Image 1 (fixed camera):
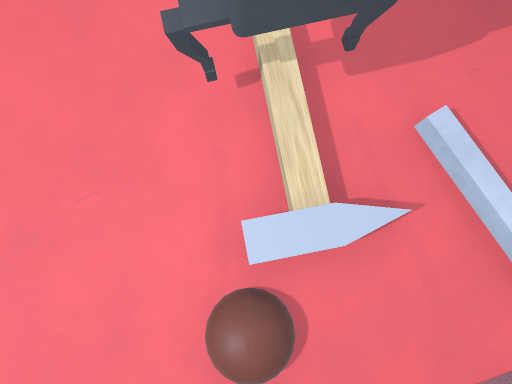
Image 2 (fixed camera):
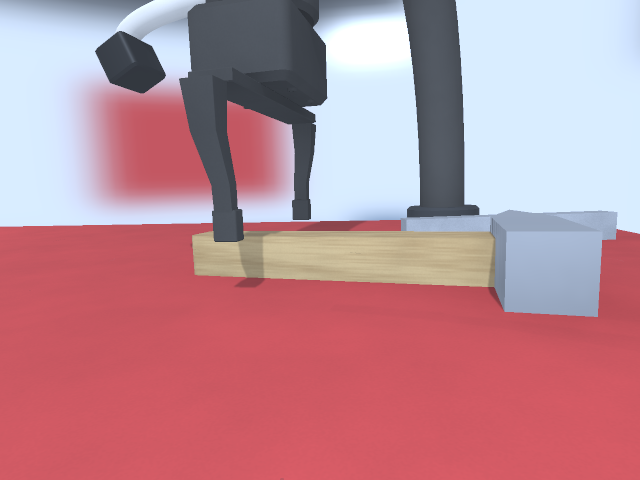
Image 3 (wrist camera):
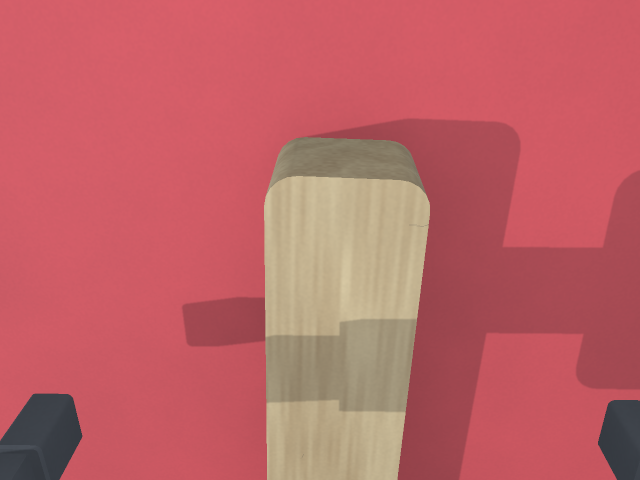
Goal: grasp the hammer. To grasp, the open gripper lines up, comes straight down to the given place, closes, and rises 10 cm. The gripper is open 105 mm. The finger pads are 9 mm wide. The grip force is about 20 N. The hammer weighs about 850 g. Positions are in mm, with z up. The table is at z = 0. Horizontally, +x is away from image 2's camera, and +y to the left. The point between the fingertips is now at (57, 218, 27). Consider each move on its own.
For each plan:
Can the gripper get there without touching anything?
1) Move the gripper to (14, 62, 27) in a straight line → No
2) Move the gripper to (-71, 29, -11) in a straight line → No
